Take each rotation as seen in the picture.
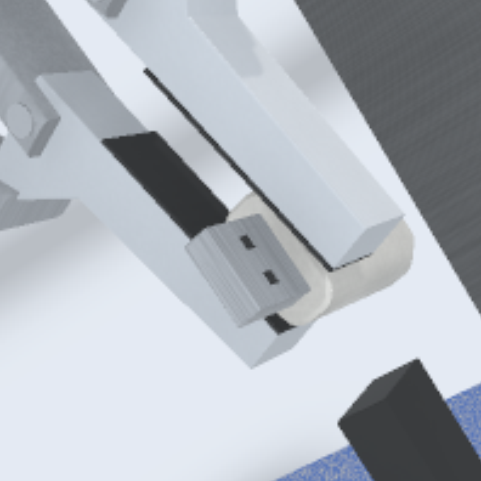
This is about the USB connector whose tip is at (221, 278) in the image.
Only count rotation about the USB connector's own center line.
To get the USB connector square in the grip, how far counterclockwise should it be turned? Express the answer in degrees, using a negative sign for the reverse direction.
10
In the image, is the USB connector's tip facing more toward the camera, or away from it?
Toward
